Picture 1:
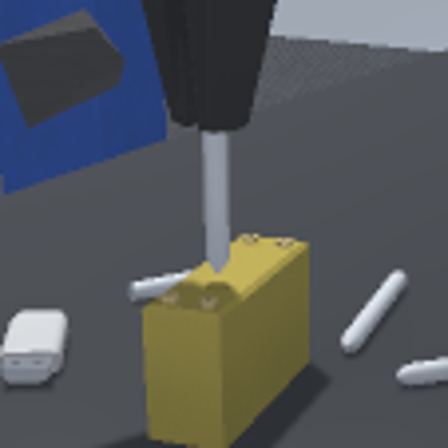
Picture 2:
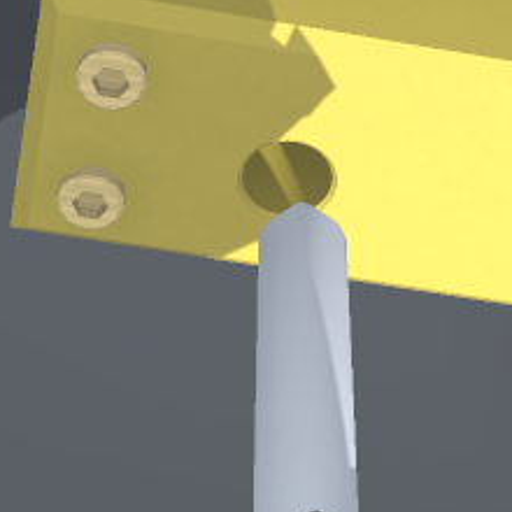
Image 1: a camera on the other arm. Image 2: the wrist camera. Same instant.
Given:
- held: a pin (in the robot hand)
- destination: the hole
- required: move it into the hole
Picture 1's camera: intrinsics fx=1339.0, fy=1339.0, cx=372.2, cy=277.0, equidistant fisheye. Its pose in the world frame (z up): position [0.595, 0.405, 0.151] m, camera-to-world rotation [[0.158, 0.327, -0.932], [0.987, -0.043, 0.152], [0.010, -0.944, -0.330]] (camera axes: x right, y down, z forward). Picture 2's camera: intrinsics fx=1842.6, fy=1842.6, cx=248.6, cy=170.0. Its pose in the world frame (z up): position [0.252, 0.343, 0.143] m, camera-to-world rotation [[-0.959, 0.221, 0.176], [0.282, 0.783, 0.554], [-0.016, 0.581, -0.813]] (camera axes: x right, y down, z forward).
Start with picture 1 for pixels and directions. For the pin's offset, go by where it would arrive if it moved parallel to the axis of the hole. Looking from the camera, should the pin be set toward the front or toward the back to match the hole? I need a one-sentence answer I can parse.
It should be set toward the front.
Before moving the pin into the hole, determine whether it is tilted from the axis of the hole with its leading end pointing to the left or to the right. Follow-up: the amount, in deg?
0°
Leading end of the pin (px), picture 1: x=218, y=271
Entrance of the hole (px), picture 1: x=217, y=285
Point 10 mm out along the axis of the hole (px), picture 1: x=216, y=248
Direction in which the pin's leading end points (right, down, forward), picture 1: [-0.01, 0.94, 0.33]
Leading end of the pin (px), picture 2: x=302, y=213
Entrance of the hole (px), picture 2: x=287, y=181
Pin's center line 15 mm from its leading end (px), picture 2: x=303, y=355
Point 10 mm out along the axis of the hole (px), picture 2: x=287, y=268
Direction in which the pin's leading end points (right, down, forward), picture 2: [0.02, -0.58, 0.81]
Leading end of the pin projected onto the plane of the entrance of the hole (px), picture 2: x=301, y=182
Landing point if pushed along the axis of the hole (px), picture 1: x=218, y=284
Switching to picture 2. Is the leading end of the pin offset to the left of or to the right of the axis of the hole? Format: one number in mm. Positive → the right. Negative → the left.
1.0
